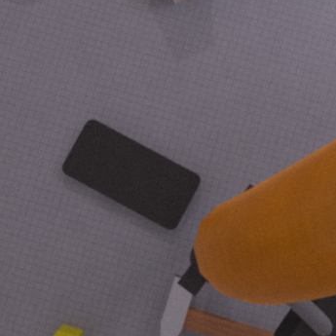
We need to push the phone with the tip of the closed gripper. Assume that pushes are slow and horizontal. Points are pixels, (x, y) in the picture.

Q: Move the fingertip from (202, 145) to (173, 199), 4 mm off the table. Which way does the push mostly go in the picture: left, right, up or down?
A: down

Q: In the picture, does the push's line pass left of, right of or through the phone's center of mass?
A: Right of it

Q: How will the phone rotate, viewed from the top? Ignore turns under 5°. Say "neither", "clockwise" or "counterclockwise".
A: clockwise
